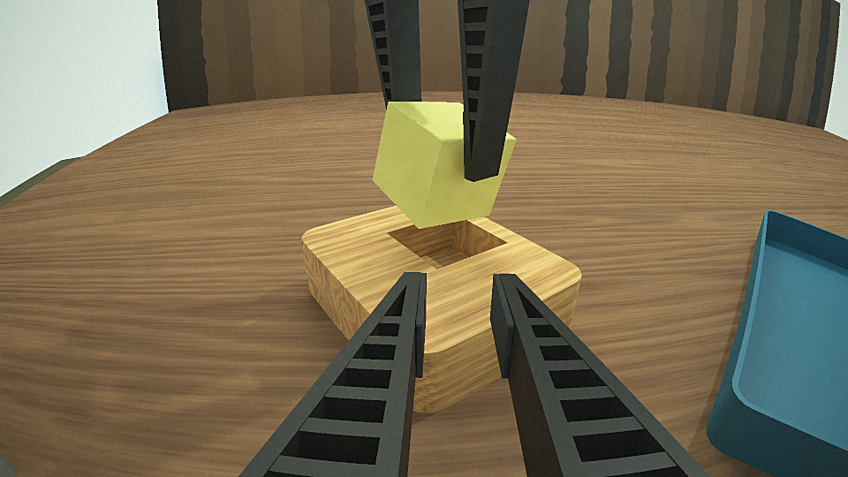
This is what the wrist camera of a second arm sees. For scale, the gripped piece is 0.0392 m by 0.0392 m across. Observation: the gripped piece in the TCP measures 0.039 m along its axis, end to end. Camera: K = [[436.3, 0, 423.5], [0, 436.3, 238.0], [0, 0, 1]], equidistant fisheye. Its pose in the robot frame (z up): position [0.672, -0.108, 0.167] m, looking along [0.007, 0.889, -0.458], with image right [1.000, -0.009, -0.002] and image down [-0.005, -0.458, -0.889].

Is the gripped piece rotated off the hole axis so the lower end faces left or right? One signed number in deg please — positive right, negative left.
-14
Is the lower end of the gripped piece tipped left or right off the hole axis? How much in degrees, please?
14 deg left
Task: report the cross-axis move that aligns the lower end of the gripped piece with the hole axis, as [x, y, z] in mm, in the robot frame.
[7.4, -3.0, 0.0]
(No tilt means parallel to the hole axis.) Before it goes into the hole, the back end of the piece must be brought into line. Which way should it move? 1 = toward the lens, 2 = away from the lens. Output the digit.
2
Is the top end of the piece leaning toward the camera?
Yes
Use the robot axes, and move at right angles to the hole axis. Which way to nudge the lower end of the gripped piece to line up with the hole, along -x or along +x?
+x
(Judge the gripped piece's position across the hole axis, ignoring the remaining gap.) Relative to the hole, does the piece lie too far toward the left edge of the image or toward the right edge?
It lies too far toward the left edge.
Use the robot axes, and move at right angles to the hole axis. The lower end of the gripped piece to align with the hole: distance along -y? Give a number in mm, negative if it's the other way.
3.0
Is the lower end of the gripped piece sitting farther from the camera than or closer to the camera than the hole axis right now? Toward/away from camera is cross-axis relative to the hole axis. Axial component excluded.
farther
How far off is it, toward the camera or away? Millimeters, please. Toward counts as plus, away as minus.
-2.7 mm
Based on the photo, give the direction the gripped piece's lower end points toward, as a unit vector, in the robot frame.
[-0.23, 0.13, -0.96]
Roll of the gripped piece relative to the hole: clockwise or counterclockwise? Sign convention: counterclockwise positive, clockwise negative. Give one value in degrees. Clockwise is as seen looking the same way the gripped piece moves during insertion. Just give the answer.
0
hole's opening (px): (446, 237)
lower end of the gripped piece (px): (430, 198)
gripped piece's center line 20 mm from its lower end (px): (441, 159)
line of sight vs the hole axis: 63 deg
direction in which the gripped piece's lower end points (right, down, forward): [-0.23, 0.80, 0.56]
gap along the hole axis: 18.5 mm
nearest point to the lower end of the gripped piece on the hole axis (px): (447, 200)
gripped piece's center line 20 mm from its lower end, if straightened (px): (430, 155)
